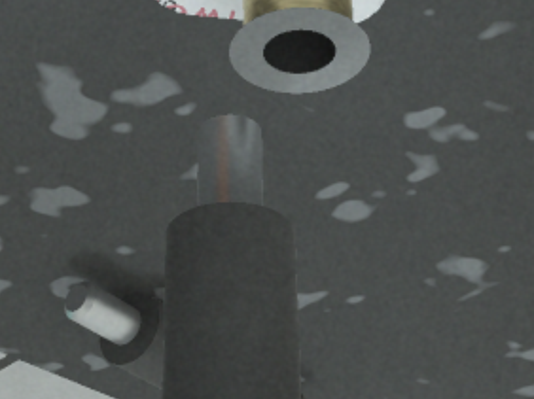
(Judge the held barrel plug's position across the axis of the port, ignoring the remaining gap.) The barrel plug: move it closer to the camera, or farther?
Closer

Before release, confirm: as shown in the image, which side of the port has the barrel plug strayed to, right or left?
Left

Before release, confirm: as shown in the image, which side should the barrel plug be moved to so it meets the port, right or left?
Right
